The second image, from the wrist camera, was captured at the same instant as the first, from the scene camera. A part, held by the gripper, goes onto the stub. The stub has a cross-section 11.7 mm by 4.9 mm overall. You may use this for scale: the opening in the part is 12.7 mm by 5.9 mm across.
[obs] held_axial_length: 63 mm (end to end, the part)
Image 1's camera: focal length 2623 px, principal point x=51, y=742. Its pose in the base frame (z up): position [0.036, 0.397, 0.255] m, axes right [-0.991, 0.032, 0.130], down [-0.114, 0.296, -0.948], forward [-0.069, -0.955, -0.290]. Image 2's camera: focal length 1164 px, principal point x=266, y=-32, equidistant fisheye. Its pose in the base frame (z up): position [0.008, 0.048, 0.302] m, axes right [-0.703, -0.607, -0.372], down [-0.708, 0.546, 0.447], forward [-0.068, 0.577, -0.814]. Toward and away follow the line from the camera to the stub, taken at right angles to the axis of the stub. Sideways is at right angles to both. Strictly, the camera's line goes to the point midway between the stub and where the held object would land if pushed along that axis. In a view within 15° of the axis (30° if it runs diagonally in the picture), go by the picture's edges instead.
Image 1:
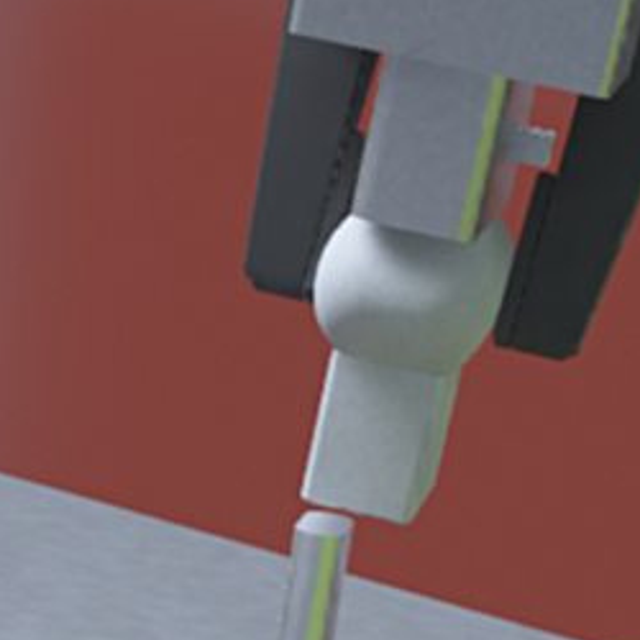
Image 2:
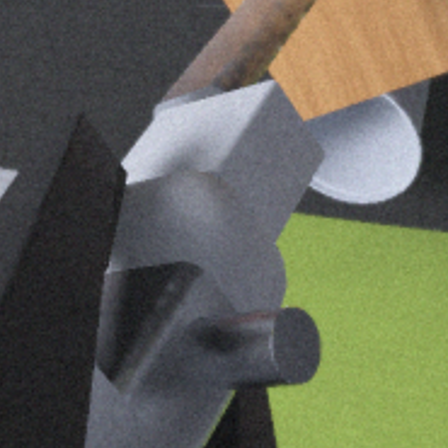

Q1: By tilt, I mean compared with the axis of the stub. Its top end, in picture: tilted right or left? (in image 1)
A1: right
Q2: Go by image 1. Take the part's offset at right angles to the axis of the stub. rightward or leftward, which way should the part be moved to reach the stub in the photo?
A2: leftward
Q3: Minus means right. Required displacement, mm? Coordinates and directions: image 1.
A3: 3.9 mm
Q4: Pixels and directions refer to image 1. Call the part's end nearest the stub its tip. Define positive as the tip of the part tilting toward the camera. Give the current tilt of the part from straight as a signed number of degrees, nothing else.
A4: -5
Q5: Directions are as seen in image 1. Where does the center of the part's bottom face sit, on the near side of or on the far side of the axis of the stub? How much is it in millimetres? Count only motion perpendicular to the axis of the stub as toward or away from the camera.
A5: Far side, 6.1 mm
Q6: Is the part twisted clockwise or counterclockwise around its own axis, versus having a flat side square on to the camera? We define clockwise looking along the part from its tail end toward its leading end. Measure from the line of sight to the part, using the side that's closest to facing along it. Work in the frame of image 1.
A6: Clockwise
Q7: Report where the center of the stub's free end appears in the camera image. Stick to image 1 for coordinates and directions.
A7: x=324, y=524
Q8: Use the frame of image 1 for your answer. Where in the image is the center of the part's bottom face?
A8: x=368, y=492
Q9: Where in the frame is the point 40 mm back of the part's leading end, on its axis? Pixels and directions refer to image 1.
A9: x=457, y=99
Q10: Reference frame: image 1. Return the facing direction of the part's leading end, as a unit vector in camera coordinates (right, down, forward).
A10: [-0.17, 0.91, 0.37]
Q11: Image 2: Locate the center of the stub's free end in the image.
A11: x=193, y=112
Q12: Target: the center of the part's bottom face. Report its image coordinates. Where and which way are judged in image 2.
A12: x=240, y=133
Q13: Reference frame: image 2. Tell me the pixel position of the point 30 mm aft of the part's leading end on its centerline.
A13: x=111, y=325
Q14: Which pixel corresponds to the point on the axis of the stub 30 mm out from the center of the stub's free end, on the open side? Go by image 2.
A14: x=65, y=276
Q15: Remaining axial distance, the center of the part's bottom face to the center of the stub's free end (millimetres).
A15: 2.7 mm
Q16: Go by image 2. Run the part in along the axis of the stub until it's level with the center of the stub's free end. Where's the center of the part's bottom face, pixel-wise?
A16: x=250, y=119
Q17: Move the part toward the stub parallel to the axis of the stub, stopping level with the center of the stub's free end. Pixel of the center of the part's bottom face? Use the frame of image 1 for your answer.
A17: x=364, y=518
